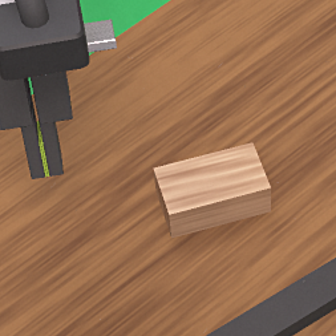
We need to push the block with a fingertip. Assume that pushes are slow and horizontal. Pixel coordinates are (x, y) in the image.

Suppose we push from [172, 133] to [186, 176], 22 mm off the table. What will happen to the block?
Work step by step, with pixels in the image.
In the image, it goes mostly down.
The center of mass is at [212, 190]. Projected to the push's height, it's at [211, 182].
The push's line passes left of the center of mass.
Pushing down, left of the center of mass, turns it counterclockwise.
Answer: It slides, and turns counterclockwise by about 20° (seen from above).
